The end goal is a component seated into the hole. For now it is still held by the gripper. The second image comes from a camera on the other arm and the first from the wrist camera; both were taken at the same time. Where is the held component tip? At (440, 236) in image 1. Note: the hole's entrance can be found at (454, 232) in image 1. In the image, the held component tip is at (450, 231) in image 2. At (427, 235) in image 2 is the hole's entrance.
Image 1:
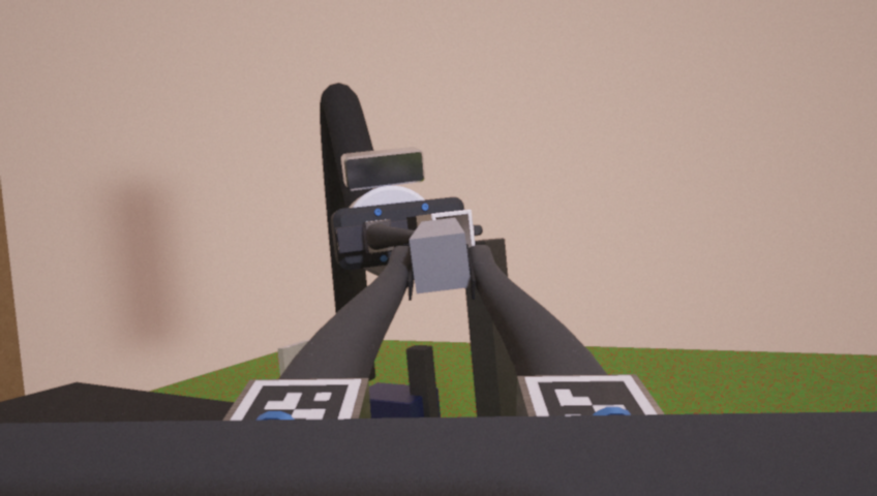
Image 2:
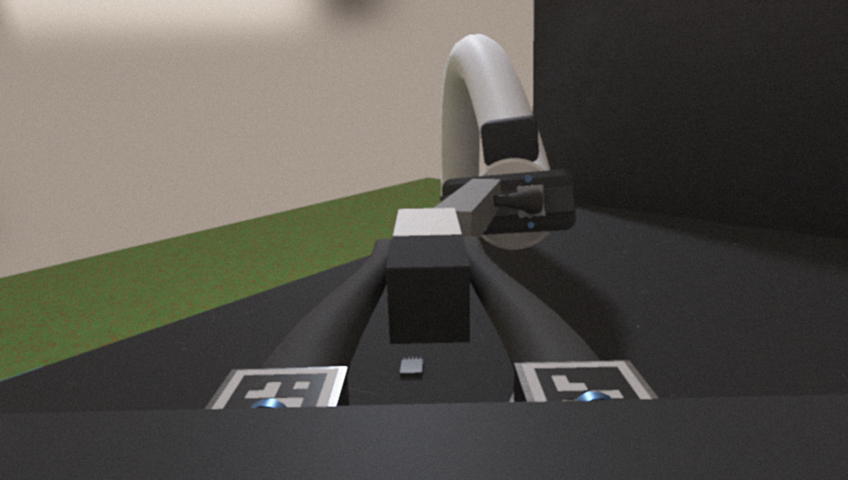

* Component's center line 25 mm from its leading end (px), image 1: (440, 241)
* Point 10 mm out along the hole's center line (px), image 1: (459, 232)
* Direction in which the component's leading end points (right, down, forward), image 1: [0.00, -0.10, 1.00]
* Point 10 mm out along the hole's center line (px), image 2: (427, 228)
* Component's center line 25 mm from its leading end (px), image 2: (462, 218)
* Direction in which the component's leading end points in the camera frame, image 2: [-0.25, 0.23, -0.94]
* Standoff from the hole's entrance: 8 mm
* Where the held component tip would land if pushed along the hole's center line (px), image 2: (451, 236)
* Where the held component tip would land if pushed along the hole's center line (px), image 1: (436, 236)
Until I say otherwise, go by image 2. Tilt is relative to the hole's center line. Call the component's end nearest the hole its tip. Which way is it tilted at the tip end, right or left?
left
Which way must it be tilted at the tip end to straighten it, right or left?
right
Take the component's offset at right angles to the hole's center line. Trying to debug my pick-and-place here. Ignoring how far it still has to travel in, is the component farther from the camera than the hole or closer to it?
Farther
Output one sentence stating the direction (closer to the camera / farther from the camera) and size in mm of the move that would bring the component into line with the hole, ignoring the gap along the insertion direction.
Move it 2 mm closer to the camera.
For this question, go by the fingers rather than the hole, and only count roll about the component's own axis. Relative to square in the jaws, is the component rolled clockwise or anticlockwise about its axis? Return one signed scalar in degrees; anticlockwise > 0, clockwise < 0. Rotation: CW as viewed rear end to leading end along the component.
6
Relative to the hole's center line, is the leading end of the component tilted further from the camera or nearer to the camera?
Nearer
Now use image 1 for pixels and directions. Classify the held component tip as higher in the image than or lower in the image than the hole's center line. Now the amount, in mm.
2 mm lower
